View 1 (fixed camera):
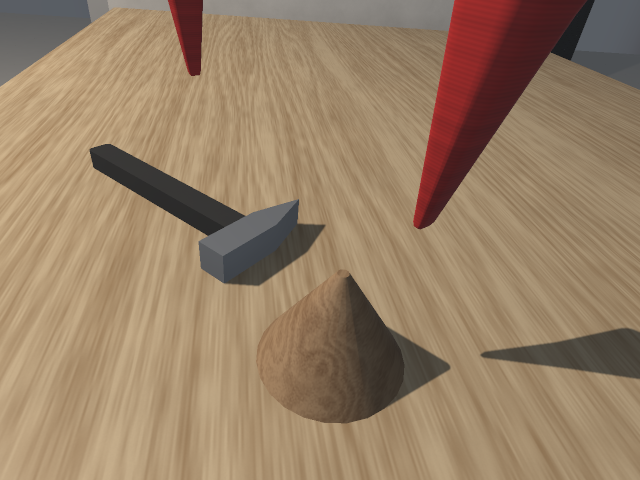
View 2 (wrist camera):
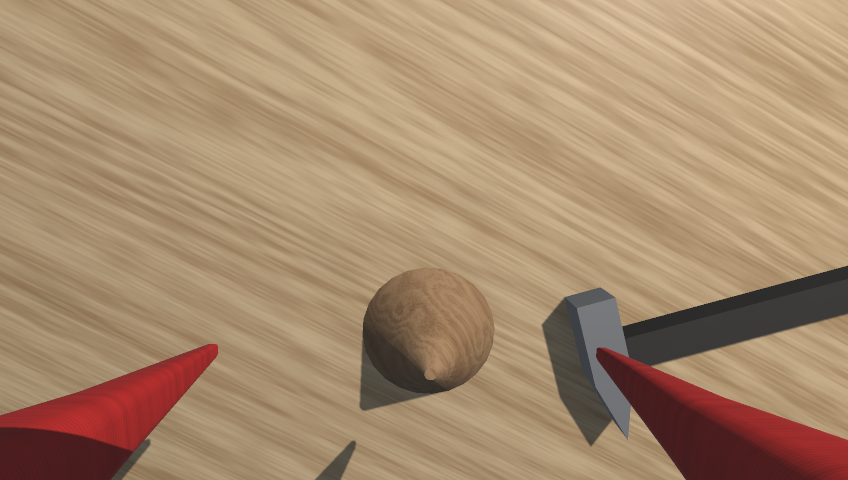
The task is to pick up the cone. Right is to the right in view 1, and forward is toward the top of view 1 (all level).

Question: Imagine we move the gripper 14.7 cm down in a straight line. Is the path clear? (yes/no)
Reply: no
